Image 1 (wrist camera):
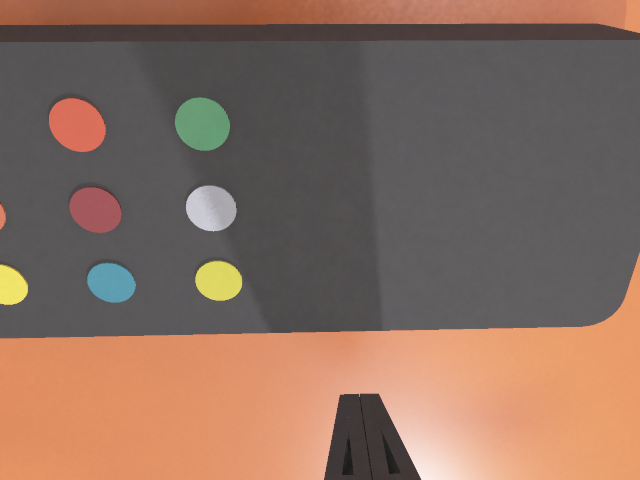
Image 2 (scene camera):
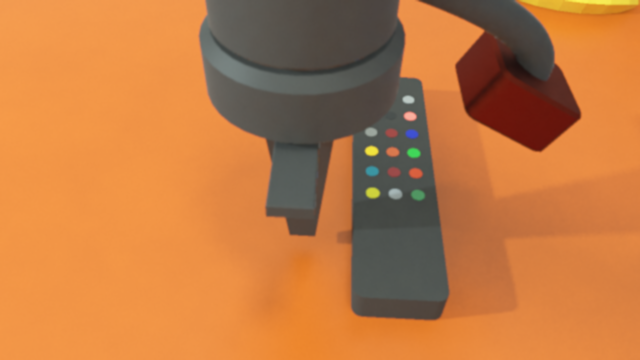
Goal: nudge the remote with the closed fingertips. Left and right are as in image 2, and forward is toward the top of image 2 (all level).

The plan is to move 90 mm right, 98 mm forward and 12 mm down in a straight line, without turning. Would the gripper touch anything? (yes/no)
yes
